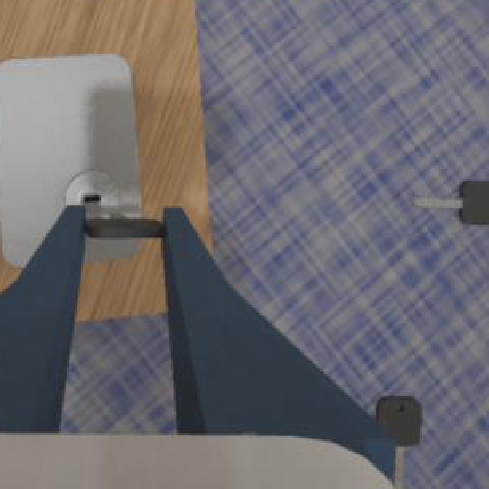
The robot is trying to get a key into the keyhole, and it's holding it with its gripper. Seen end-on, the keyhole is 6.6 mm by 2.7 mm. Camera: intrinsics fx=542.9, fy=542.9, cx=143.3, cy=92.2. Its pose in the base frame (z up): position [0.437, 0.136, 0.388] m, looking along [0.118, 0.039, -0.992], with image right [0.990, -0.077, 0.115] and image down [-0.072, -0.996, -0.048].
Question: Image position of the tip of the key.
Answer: (112, 214)
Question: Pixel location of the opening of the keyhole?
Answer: (92, 198)
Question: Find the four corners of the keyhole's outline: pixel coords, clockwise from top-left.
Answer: (83, 196), (100, 194), (100, 201), (84, 202)
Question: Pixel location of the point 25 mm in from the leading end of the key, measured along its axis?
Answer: (119, 222)
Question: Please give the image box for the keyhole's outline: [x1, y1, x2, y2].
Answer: [83, 194, 100, 202]
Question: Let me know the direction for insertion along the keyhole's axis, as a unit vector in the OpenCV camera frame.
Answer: [-0.11, 0.05, 0.99]
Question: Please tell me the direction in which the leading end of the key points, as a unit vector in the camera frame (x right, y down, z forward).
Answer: [-0.15, 0.12, 0.98]
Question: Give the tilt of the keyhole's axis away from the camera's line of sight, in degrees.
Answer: 8.4°
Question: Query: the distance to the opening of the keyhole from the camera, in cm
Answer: 22.0 cm
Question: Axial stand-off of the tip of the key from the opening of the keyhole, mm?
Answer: Unclear from nearly end-on: about 0 to 19 mm. A look from the side would help.
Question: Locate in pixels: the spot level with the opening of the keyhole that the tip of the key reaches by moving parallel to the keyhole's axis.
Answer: (111, 211)
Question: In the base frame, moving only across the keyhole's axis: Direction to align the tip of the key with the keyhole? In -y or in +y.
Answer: +y
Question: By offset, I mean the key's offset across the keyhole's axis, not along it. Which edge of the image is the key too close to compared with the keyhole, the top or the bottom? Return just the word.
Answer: bottom
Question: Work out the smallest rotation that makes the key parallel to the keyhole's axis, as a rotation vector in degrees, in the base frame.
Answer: [4, -2, 0]
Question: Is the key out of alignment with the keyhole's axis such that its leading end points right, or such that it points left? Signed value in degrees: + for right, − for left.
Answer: -1.9
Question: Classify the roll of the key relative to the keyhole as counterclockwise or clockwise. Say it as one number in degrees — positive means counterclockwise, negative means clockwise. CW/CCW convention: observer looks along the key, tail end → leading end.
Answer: -5.2
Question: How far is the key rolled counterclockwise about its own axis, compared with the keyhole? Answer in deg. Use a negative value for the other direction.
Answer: -5.2
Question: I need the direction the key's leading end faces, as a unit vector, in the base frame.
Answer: [-0.04, -0.07, -1.00]
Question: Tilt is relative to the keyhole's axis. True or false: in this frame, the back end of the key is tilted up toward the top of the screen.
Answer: True
